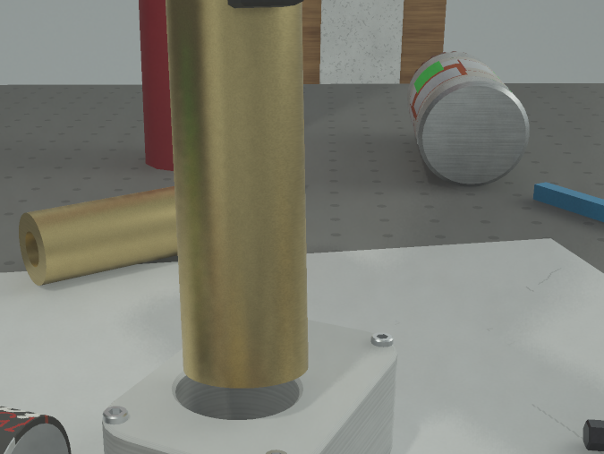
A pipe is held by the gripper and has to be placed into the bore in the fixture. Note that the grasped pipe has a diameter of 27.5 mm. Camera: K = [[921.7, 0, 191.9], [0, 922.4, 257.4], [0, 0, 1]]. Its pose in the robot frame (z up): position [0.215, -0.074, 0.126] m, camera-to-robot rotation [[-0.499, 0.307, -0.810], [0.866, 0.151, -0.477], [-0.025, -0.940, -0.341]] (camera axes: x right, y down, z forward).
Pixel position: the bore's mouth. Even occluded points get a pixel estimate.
(237, 386)

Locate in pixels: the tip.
(245, 366)

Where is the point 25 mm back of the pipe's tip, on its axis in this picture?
(241, 255)

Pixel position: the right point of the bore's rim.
(299, 386)

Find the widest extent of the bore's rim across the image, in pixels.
124

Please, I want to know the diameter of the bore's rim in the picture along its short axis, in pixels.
58

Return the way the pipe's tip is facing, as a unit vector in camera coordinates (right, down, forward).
[0.04, 0.98, 0.21]

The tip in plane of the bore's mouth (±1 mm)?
No

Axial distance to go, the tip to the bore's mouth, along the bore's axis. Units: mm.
7.0 mm

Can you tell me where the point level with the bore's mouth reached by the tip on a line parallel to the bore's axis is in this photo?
(245, 394)

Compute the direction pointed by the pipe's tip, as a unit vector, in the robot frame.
[0.11, 0.08, -0.99]

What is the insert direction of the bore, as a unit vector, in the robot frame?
[0.00, 0.00, -1.00]

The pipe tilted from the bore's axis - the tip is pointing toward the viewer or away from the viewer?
Toward

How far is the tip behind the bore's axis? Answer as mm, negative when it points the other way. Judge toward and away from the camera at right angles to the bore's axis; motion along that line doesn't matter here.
-3.6

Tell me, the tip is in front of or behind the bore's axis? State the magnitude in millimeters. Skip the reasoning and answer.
3.6 mm in front

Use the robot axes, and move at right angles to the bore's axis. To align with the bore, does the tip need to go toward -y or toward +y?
-y

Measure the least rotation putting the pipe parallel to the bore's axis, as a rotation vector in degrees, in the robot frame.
[-5, 6, 0]

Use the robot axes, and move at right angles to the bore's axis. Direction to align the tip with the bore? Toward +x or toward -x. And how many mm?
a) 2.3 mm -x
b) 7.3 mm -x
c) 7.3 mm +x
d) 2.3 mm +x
a
